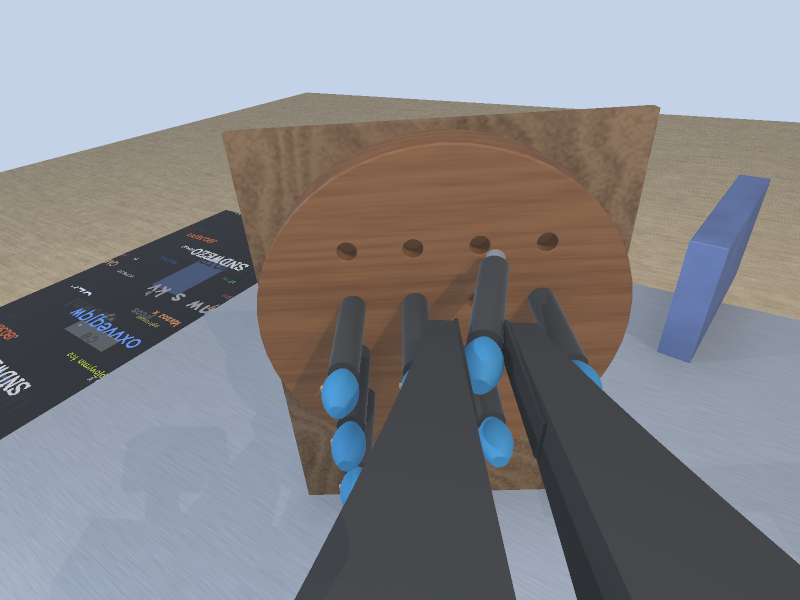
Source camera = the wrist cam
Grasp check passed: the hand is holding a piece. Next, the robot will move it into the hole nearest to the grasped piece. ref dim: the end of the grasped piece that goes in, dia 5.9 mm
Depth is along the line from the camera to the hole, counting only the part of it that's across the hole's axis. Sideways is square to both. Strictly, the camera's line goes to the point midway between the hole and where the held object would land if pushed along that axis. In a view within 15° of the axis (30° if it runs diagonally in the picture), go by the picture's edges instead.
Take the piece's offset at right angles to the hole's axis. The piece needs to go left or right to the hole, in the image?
Left

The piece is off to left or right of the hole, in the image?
Right

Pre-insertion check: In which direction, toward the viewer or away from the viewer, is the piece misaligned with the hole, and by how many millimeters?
Away from the viewer, 3.2 mm

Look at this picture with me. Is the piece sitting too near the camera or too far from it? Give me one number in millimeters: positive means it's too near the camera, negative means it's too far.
-3.2 mm

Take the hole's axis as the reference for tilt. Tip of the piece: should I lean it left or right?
Left.

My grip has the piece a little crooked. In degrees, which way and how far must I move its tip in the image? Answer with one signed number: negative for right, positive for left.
13.3°
